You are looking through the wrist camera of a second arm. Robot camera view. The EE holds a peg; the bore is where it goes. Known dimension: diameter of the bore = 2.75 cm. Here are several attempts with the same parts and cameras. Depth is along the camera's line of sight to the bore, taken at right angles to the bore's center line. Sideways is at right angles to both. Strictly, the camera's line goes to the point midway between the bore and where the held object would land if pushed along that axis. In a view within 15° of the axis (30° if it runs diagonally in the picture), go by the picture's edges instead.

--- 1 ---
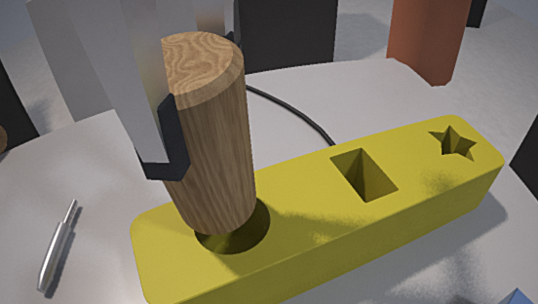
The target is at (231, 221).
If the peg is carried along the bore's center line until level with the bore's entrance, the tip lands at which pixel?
(221, 213)
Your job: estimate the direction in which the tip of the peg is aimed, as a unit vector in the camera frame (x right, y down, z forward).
[-0.04, 0.41, 0.91]

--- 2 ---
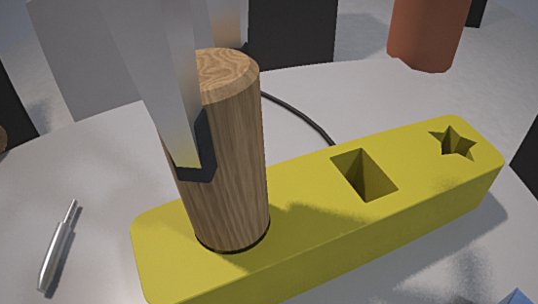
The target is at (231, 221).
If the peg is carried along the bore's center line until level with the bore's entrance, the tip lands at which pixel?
(231, 221)
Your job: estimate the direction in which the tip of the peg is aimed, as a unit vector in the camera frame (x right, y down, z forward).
[-0.01, 0.56, 0.83]

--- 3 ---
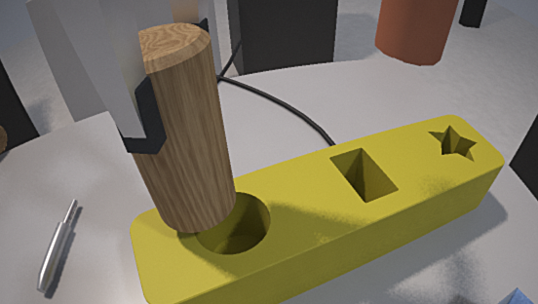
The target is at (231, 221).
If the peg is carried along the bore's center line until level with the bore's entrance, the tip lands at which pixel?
(202, 216)
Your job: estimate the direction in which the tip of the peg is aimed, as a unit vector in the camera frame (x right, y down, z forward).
[-0.01, 0.56, 0.83]

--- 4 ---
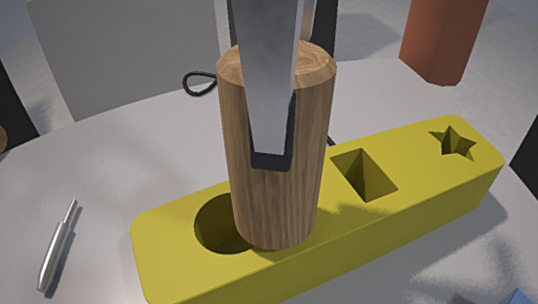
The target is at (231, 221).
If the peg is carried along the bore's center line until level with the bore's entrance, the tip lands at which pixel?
(275, 224)
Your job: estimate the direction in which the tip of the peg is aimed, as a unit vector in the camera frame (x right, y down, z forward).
[-0.05, 0.59, 0.80]

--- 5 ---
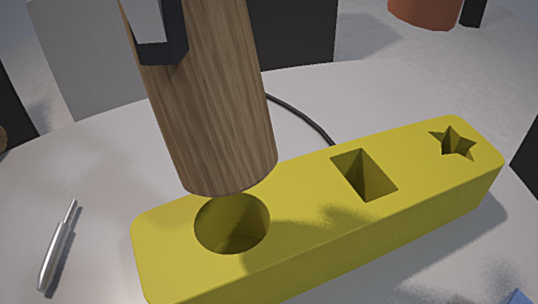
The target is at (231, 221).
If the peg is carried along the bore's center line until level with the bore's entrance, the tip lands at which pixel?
(242, 233)
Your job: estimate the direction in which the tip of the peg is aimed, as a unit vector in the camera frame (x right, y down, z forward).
[0.16, 0.73, 0.66]

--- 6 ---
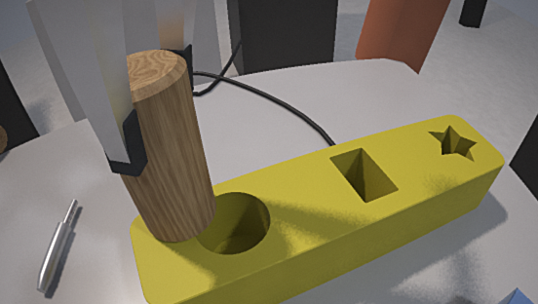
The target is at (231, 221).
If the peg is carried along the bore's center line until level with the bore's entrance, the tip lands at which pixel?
(181, 214)
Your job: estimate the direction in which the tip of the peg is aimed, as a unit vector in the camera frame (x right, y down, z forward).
[-0.03, 0.56, 0.83]

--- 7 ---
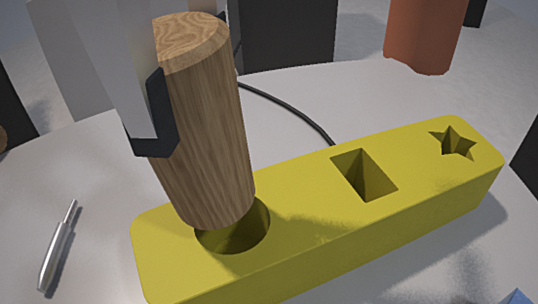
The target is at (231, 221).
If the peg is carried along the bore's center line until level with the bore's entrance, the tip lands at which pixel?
(221, 218)
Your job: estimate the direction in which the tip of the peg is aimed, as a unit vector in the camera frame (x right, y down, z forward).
[0.01, 0.48, 0.88]

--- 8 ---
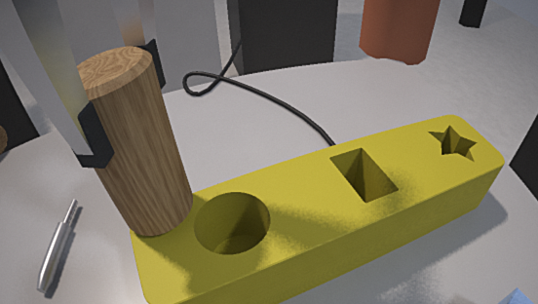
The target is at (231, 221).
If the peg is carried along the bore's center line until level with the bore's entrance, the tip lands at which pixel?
(161, 212)
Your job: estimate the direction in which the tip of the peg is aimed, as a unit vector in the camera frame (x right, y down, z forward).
[-0.01, 0.56, 0.83]
